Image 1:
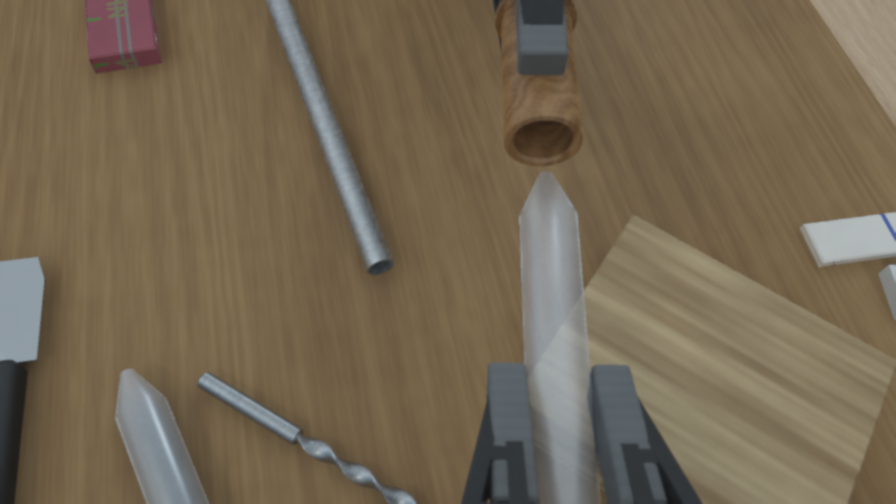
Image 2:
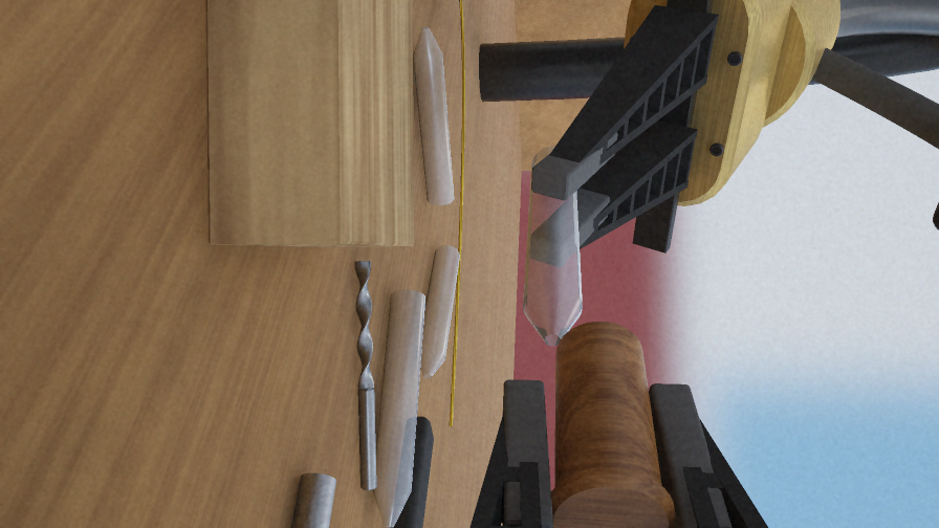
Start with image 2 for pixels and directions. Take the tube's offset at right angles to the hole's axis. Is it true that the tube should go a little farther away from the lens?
Yes

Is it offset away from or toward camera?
Toward

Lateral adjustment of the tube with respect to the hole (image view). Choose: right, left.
Right

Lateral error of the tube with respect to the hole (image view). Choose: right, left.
Left
